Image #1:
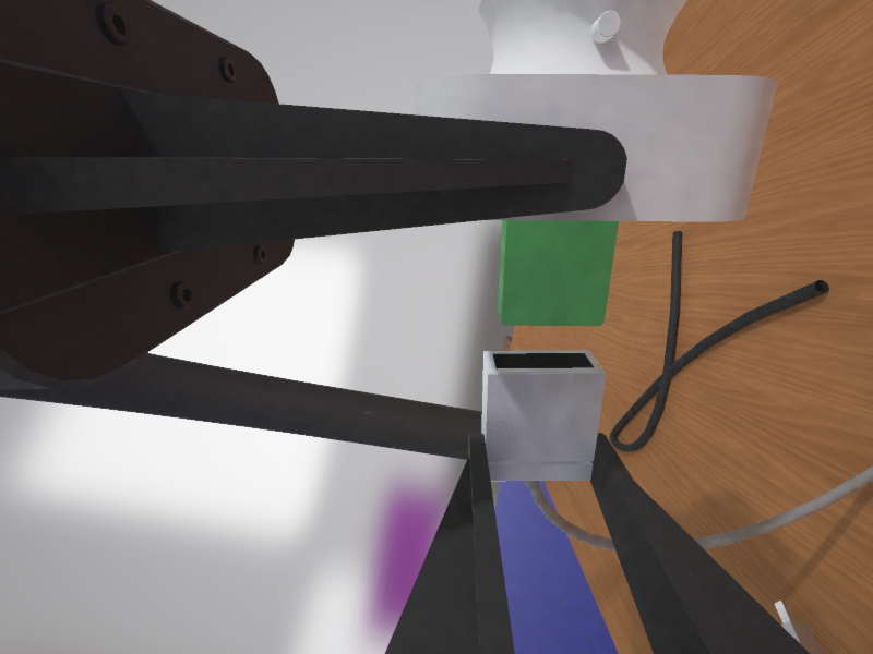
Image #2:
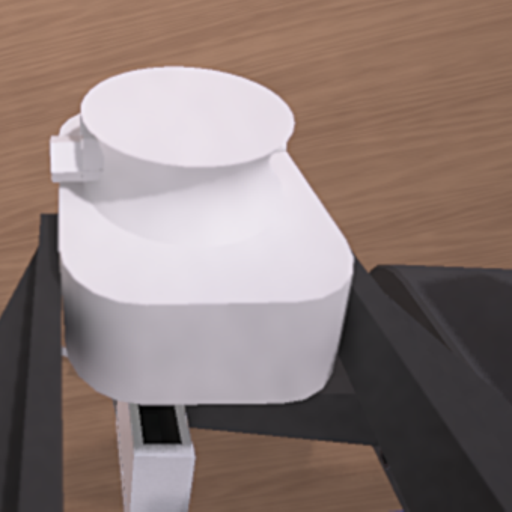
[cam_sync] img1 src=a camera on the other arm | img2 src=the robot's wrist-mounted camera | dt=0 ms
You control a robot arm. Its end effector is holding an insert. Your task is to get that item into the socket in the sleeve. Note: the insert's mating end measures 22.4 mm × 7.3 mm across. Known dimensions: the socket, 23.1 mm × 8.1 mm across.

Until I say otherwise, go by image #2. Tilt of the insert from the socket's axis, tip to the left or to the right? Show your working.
Tip at [171, 354]
50 mm back along its center line: [181, 155]
If it were straight, that would be at [191, 157]
The difference has a component of 10.4 px to the left
At about 5.75 px/mm, that's 10.4 / 5.75 = 1.8 mm
Its back end leans asin(1.8 / 50) = 2° that way, so its tip points to the right
Final answer: right
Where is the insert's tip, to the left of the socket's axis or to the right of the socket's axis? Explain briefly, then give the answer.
Tip at [171, 354], socket at [154, 391]
Gap along the axis ≈ 11.7 mm
Pushed straight in, it lands at [167, 391]
Its miss has a component of 13.8 px to the right
Scale that way ≈ 4.7 px/mm
Offset = 13.8 / 4.7 = 2.9 mm
Final answer: right
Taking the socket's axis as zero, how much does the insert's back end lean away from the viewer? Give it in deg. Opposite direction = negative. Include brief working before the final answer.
If it were straight, the insert would be seen about 40° from end-on
It's seen about 40° from end-on
Its back end leans 40 - 40 = 0°
Final answer: 0
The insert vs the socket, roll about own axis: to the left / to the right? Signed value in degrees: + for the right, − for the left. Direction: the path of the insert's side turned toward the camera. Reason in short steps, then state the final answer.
Across its tip, its midline runs from [155, 354] to [188, 354]
Matched to the socket, that would run from [155, 354] to [188, 354]
So it's rolled about 0°
Final answer: 0
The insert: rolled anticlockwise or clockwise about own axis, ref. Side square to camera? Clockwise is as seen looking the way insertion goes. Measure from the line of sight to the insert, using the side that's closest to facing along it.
anticlockwise
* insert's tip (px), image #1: [548, 320]
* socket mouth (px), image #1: [541, 360]
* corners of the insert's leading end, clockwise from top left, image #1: [499, 315], [590, 316], [600, 326], [503, 325]
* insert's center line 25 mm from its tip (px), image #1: [559, 206]
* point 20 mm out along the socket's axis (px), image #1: [548, 281]
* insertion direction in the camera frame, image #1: [0.01, 0.93, 0.37]
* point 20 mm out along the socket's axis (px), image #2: [159, 326]
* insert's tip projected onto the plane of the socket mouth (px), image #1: [544, 366]
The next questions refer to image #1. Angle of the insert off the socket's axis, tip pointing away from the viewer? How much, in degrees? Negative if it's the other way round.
-2
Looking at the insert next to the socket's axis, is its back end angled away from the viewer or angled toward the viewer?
away
